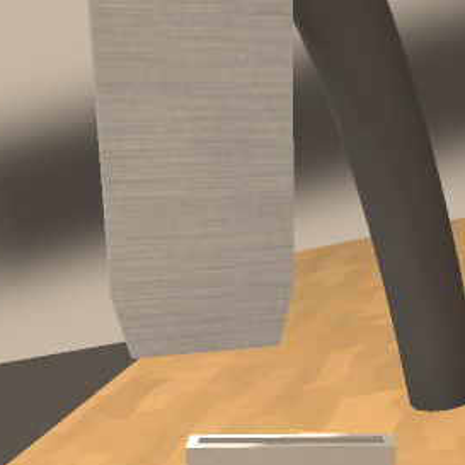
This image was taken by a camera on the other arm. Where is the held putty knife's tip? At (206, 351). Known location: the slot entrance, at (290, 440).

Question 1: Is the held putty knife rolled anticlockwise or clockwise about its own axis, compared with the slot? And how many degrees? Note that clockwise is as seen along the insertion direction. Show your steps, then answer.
Across its leading end, its midline runs from (131, 358) to (278, 345)
Matched to the slot, that would run from (131, 352) to (282, 350)
So it's rolled about 20° anticlockwise
=> Anticlockwise, 20 deg
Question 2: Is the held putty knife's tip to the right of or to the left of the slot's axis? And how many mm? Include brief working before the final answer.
Leading end at (206, 351), slot at (290, 440)
Gap along the axis ≈ 12.5 mm
Pushed straight in, it lands at (210, 439)
Its miss has a component of 79.9 px to the left
Scale that way ≈ 7.21 px/mm
Offset = 79.9 / 7.21 = 11.1 mm
=> Left, 11.1 mm
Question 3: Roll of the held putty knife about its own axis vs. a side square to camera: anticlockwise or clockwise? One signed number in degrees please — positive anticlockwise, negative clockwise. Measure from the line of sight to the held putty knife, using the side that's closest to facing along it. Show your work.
Across its leading end, its midline runs from (131, 358) to (278, 345)
Square to the camera, that would run from (130, 354) to (281, 348)
So it's rolled about 14° anticlockwise
=> 14
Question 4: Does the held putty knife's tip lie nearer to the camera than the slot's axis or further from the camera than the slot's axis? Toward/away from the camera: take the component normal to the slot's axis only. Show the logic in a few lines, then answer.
Leading end at (206, 351), slot at (290, 440)
Gap along the axis ≈ 12.5 mm
Pushed straight in, it lands at (210, 439)
Its miss has a component of 2.5 px further from the camera
Scale that way ≈ 2.24 px/mm
Offset = 2.5 / 2.24 = 1.1 mm
=> Further
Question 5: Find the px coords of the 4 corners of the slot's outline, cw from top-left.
(199, 438), (382, 436), (384, 442), (197, 444)
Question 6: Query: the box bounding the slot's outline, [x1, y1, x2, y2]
[197, 436, 384, 444]
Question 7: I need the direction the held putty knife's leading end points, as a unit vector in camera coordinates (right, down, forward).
[0.03, 0.94, 0.33]
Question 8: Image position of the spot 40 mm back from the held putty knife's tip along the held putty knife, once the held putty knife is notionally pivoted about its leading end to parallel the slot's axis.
(193, 20)
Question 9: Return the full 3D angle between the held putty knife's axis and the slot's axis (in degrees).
0 deg
